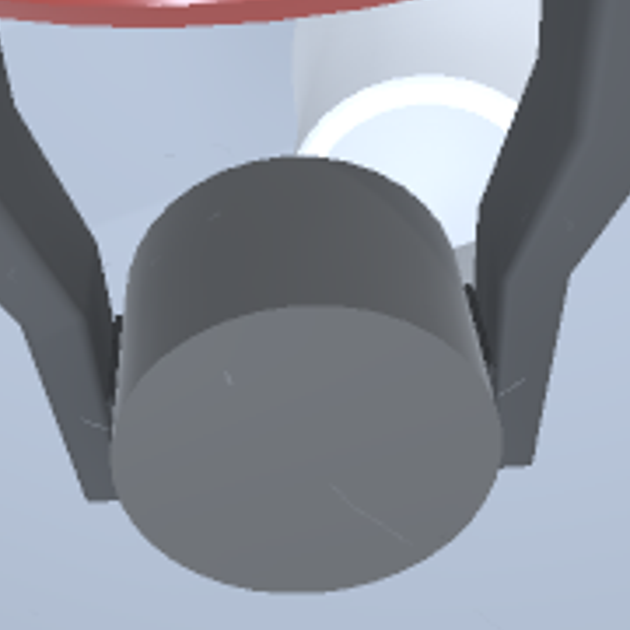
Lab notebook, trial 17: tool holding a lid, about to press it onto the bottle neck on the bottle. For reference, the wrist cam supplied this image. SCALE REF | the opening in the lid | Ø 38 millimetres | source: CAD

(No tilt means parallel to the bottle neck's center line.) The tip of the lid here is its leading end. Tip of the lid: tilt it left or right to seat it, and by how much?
Right by 8°
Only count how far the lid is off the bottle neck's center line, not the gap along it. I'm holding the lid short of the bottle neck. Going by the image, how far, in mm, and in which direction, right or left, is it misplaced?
15 mm, left
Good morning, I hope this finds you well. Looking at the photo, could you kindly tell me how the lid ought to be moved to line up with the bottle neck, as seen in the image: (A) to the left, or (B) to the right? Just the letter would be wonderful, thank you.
B
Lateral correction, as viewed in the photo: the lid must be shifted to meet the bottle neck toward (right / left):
Right
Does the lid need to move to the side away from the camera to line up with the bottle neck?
No
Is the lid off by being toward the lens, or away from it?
Away from the lens, 1 mm.
